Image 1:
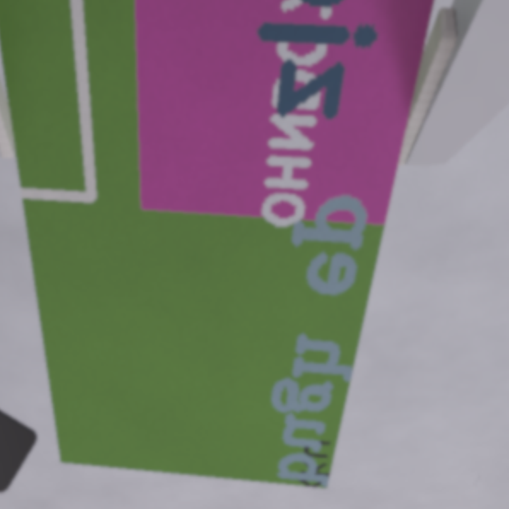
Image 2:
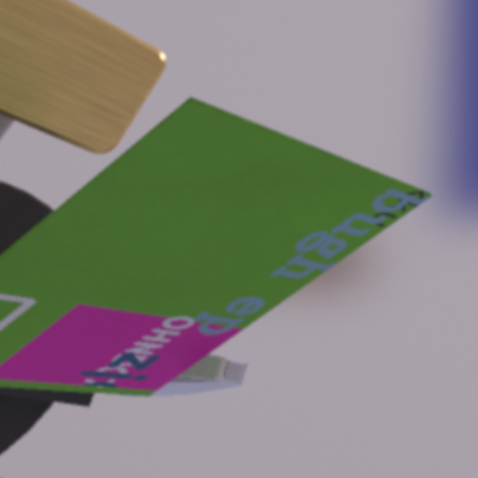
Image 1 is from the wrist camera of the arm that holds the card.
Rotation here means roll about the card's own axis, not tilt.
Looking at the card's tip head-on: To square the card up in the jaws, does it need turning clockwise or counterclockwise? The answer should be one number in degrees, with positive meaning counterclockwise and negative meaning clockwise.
-5
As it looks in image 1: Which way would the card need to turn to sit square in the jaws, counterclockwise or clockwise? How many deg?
counterclockwise, 5°
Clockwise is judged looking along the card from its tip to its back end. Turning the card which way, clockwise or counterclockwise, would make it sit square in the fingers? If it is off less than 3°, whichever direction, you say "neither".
clockwise
